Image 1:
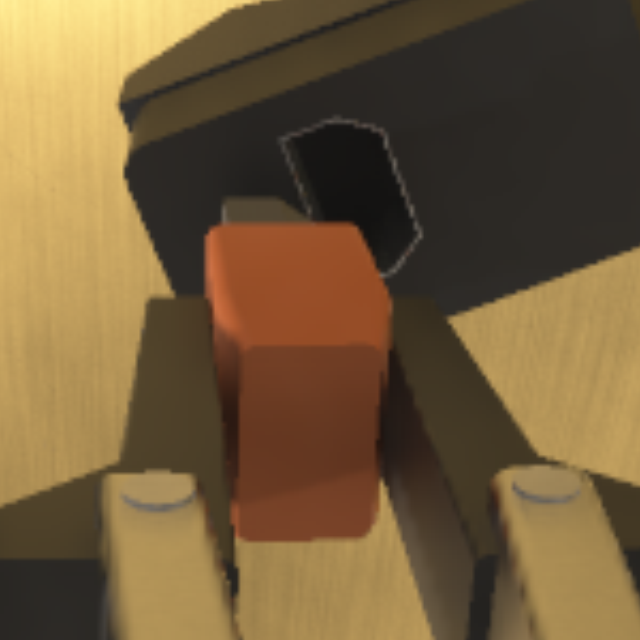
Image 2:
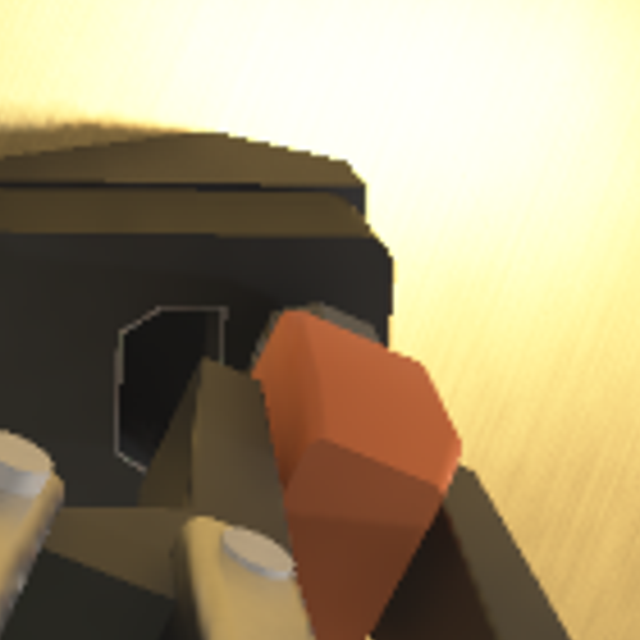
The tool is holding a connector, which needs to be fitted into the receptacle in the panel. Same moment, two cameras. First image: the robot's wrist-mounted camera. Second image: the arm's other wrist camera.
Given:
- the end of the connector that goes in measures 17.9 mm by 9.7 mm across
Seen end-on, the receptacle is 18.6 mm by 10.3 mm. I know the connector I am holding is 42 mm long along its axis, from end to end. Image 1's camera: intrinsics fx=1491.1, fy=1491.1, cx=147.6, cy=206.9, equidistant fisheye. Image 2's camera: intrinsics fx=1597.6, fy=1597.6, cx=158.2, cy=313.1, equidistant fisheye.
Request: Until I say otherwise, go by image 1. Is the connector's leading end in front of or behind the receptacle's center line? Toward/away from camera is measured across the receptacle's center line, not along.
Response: behind
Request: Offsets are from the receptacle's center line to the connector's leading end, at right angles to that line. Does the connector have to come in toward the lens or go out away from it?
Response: in
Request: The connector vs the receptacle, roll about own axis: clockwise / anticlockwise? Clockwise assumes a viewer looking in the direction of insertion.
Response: clockwise
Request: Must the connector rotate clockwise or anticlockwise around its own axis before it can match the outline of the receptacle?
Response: anticlockwise
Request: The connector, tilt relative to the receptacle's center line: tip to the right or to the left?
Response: left
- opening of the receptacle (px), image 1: (356, 199)
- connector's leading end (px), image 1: (266, 276)
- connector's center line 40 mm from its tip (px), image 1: (305, 436)
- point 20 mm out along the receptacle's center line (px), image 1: (372, 262)
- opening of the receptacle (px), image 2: (169, 394)
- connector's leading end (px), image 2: (290, 384)
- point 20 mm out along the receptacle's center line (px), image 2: (183, 466)
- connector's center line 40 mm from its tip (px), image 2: (327, 551)
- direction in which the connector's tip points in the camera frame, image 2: [0.01, -0.28, 0.96]
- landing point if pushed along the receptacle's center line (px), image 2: (283, 367)
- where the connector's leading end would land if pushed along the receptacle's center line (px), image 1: (265, 260)
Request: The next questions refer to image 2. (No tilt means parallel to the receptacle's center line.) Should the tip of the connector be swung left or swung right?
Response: It should be swung left.
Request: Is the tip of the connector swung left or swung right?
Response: It's swung right.
